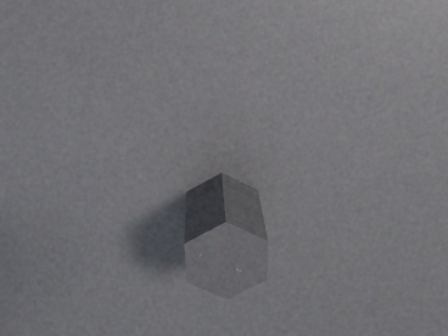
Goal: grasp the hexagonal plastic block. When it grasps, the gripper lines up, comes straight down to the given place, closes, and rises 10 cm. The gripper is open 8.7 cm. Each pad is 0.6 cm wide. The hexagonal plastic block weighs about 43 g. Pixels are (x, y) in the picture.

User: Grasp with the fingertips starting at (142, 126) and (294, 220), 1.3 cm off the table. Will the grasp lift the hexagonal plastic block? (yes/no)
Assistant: no
